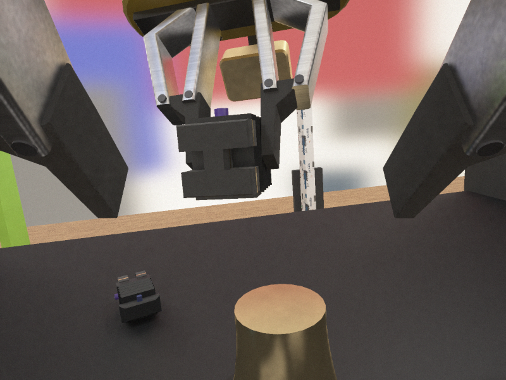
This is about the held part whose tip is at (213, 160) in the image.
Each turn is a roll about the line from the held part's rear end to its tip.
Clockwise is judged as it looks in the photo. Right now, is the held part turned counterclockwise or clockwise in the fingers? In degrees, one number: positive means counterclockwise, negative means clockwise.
-2
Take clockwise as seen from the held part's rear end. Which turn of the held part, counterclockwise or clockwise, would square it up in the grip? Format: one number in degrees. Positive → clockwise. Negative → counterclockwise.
2
